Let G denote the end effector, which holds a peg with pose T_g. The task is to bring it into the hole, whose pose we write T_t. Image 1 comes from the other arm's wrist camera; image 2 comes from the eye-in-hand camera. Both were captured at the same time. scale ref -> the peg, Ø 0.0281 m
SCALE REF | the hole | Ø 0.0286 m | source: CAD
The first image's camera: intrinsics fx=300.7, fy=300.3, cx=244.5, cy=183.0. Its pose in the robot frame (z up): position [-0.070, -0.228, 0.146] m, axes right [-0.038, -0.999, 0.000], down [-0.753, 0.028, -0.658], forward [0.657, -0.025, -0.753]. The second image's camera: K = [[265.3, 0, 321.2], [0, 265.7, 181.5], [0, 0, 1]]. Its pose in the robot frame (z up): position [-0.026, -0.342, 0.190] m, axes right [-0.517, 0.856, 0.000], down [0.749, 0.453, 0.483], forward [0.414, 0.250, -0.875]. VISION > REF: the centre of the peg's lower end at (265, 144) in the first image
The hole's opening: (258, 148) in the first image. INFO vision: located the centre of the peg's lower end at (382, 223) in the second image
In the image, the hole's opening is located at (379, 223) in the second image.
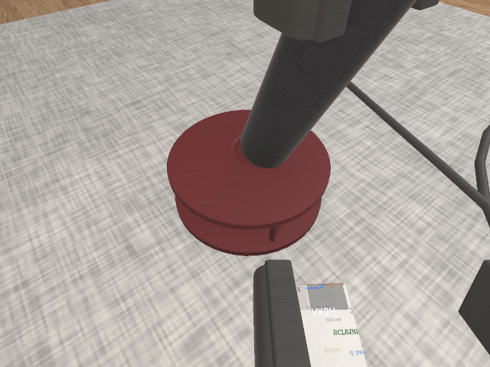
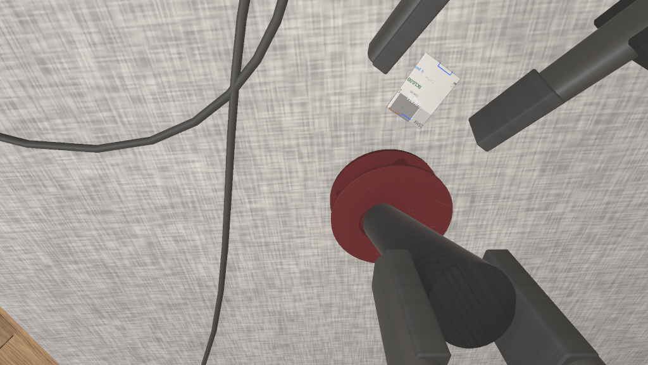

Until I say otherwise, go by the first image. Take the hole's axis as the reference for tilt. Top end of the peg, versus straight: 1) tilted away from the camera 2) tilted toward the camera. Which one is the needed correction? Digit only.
1

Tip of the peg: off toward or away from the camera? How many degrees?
Away, 21°

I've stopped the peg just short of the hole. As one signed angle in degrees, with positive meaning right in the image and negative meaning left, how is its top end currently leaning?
13°

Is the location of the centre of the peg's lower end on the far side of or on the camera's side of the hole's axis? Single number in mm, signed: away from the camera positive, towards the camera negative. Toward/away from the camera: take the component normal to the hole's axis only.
-5.1

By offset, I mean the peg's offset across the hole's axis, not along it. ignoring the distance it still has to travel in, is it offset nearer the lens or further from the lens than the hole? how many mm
nearer the lens, 5.1 mm

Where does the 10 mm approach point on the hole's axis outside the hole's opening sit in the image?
(258, 135)

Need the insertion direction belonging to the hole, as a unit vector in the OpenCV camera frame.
[0.00, 0.66, 0.75]

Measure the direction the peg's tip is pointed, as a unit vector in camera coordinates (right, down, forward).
[-0.20, 0.33, 0.92]

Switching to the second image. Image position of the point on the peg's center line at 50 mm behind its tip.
(407, 245)

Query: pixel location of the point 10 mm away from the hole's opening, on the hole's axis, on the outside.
(382, 232)

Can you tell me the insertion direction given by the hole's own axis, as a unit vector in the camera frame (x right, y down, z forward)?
[0.00, -0.48, 0.88]

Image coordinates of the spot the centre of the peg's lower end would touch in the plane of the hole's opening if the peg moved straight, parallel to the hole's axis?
(380, 216)

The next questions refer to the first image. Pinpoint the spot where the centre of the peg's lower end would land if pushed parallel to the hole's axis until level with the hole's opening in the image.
(264, 155)

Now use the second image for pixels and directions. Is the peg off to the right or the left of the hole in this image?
The right

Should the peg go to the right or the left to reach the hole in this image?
The left
